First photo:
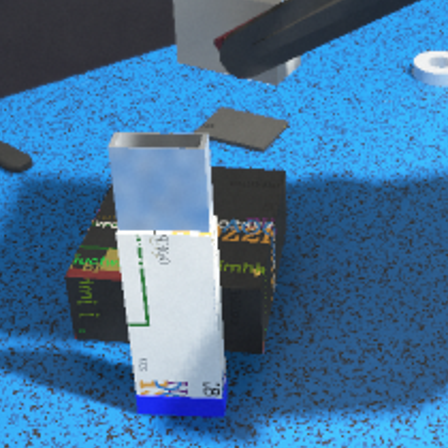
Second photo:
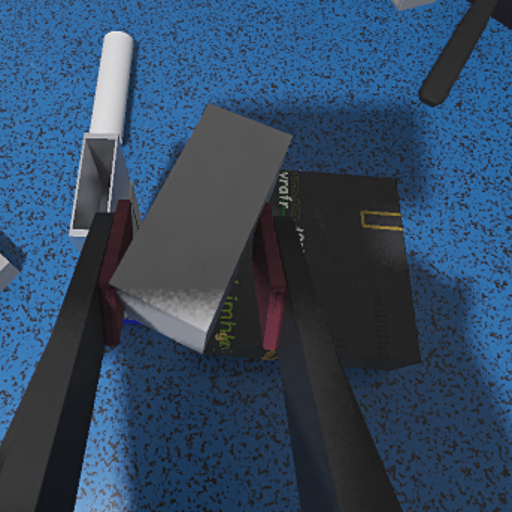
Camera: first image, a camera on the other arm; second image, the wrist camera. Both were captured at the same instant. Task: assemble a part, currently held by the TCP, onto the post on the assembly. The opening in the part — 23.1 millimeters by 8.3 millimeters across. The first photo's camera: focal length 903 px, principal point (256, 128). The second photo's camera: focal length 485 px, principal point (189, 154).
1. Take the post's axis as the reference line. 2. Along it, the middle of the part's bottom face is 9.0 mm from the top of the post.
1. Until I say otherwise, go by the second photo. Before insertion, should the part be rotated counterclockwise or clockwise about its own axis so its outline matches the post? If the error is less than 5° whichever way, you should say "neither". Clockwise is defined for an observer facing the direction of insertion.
counterclockwise
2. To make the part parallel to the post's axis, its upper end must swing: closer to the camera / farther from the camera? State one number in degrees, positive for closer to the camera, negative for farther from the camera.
0
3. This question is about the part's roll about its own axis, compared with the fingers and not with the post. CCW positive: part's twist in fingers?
-24°
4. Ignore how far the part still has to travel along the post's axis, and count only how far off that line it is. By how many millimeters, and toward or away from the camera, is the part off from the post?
21.0 mm toward the camera.
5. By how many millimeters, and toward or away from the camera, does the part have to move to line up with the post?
21.0 mm away from the camera.
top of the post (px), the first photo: (158, 140)
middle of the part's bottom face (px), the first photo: (238, 64)
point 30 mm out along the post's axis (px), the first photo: (147, 15)
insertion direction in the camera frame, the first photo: [0.03, 0.87, 0.50]
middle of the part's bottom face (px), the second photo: (203, 253)
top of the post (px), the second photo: (94, 181)
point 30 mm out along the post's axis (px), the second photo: (56, 84)
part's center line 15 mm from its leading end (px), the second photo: (206, 218)
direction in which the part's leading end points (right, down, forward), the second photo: [0.00, 0.48, 0.88]
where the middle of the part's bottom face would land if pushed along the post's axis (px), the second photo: (202, 269)
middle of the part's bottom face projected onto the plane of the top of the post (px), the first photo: (240, 98)
